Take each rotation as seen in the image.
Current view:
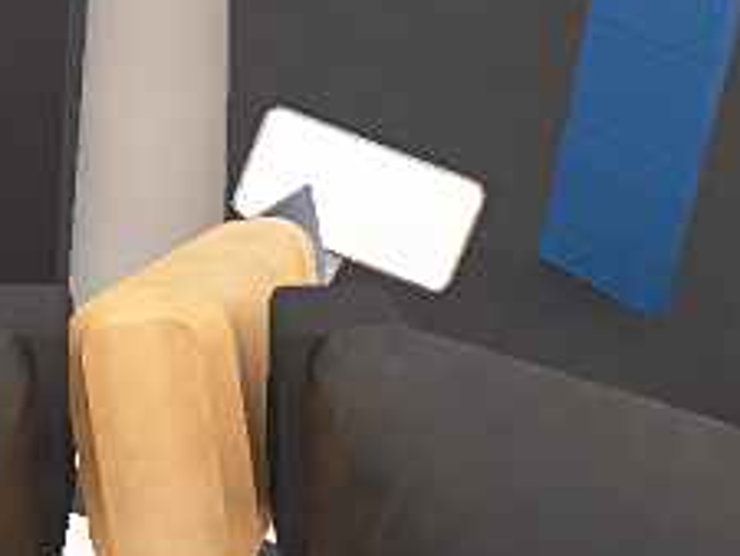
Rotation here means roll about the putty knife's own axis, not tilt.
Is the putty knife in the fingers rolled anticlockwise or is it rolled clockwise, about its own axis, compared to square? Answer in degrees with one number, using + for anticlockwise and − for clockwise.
8.3
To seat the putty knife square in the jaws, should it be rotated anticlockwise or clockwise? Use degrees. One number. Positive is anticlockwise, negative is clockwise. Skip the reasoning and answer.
-8.3
